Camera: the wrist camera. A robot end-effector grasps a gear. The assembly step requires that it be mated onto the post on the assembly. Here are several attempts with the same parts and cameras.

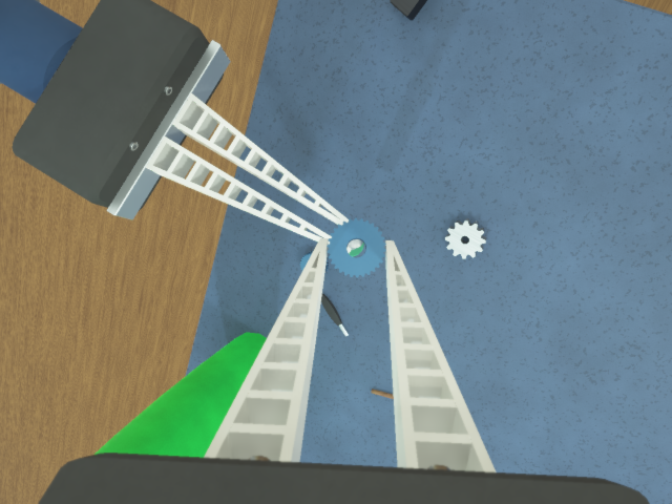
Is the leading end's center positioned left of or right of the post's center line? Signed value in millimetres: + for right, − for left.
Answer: 0.0
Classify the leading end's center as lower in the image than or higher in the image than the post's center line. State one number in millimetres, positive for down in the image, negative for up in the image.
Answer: 4.7
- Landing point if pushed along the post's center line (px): (355, 249)

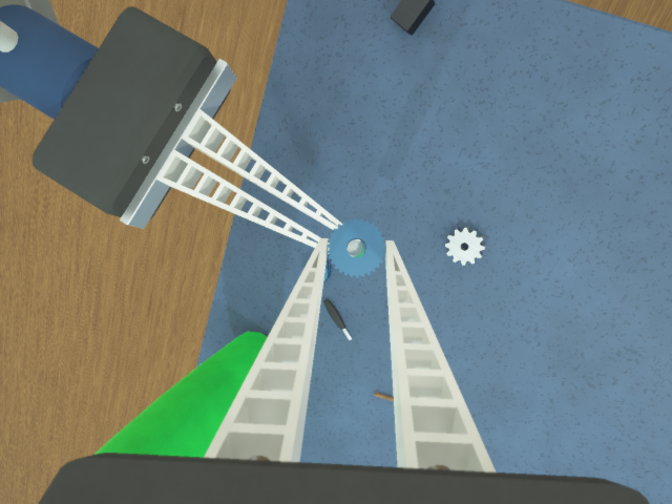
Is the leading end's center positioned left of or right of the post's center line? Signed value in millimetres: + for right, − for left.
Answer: 0.6
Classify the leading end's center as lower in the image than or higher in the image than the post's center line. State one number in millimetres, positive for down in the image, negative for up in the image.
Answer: 1.3
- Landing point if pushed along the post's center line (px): (355, 250)

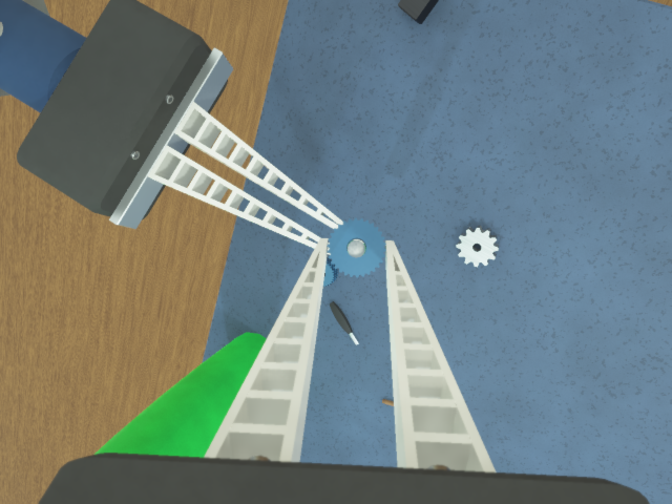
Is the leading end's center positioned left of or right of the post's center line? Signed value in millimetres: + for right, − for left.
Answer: 0.1
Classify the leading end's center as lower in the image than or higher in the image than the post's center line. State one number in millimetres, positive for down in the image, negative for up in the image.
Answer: 0.1
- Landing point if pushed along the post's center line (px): (356, 249)

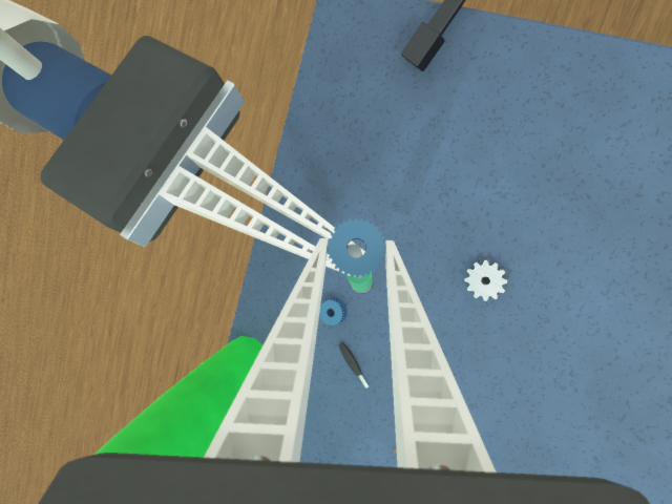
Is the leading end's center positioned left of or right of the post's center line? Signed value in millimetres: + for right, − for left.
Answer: 2.0
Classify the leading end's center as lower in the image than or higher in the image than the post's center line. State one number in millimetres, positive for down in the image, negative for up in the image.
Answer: -0.1
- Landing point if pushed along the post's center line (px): (357, 252)

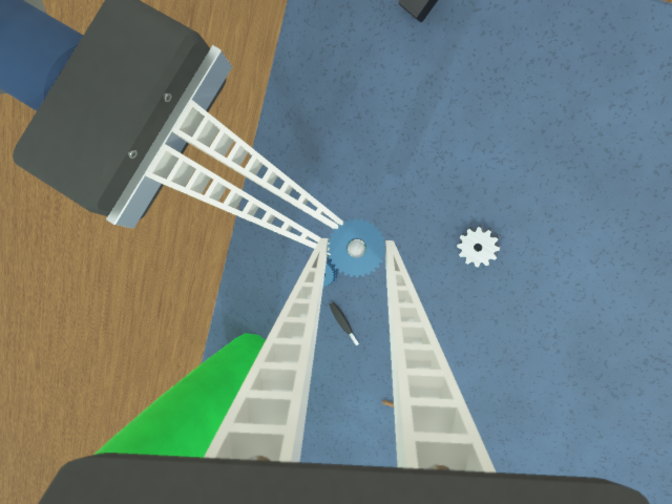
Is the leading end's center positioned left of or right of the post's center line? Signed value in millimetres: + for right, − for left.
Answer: 0.0
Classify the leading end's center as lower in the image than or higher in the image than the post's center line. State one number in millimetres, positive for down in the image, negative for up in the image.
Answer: 0.0
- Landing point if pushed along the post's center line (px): (356, 248)

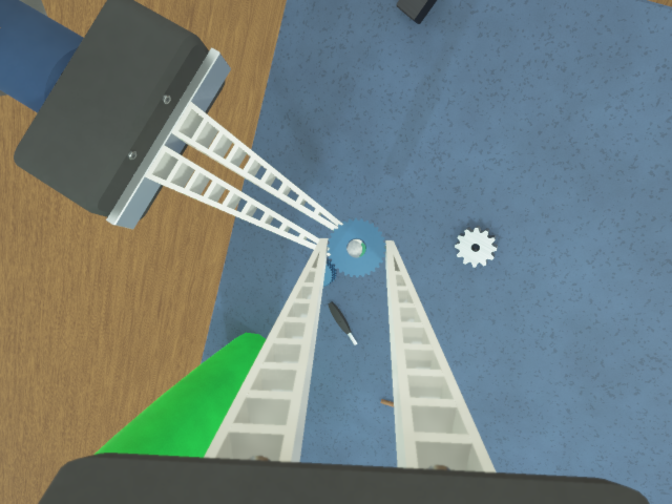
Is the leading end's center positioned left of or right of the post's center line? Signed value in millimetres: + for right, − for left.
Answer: 1.4
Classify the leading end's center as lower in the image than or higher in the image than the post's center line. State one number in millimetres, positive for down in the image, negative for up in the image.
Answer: -0.1
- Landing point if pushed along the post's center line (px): (356, 249)

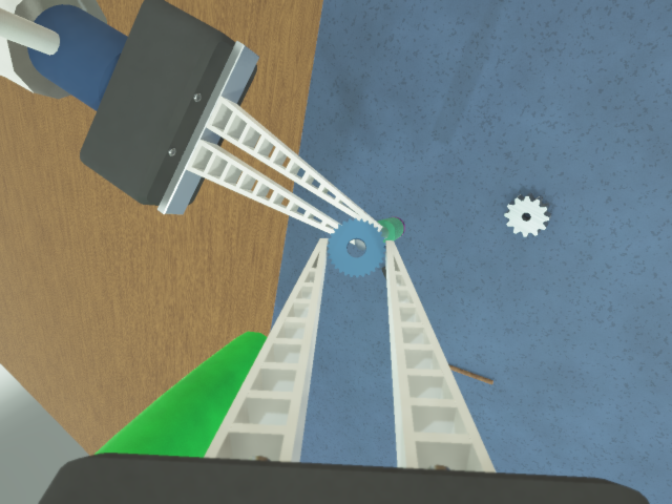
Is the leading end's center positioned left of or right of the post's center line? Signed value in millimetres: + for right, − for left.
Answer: 0.0
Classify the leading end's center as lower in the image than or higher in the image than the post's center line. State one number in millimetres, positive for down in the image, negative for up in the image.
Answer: 1.9
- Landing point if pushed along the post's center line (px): (362, 245)

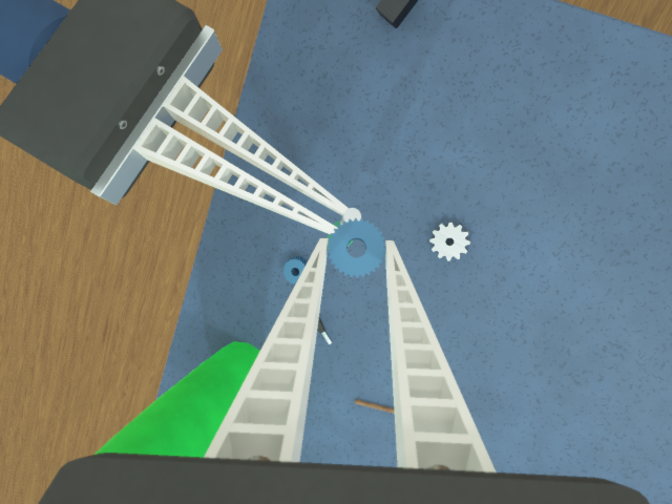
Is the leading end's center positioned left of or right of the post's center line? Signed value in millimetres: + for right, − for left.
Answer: 1.0
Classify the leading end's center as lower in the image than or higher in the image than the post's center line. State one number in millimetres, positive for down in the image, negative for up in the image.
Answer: 15.9
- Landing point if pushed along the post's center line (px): (354, 250)
